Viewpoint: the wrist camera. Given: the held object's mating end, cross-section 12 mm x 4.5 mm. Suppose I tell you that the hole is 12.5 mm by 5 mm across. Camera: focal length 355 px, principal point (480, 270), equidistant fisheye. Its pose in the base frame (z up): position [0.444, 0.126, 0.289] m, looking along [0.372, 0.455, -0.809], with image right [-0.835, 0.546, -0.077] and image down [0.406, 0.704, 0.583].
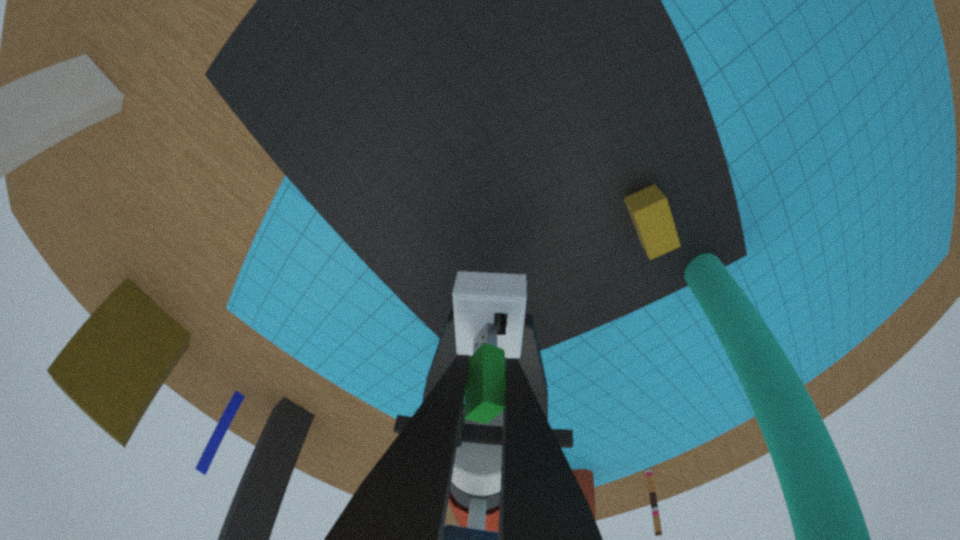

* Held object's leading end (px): (484, 332)
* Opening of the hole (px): (500, 324)
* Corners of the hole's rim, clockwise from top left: (494, 312), (507, 313), (506, 335), (493, 335)
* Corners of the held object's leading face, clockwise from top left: (487, 321), (497, 325), (482, 342), (473, 338)
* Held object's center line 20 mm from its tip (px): (485, 372)
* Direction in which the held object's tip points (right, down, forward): [0.01, -0.62, 0.78]
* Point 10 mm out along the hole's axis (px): (499, 342)
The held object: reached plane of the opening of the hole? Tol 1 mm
Yes
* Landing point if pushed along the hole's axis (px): (484, 331)
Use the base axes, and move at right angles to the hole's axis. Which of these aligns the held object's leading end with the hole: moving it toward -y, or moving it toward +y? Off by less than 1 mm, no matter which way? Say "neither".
neither
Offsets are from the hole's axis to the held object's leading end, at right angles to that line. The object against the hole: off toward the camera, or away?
away
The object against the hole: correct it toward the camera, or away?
toward the camera
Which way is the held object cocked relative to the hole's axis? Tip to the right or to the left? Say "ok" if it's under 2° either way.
Left
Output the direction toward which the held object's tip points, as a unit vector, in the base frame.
[0.03, -0.08, -1.00]
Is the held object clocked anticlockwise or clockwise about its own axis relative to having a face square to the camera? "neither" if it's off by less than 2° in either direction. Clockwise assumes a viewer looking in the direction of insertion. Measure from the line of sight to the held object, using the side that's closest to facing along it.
Clockwise
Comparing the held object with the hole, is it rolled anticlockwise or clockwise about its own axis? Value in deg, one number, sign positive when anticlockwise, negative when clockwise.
-29
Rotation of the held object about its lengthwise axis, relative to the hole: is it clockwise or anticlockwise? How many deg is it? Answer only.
29° clockwise
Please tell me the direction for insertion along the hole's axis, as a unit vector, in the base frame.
[-0.01, 0.01, -1.00]
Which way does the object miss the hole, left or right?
left
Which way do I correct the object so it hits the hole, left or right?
right
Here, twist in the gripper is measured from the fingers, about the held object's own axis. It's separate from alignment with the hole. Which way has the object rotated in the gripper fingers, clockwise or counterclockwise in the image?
Clockwise
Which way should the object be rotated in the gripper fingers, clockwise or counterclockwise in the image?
Counterclockwise
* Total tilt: 6°
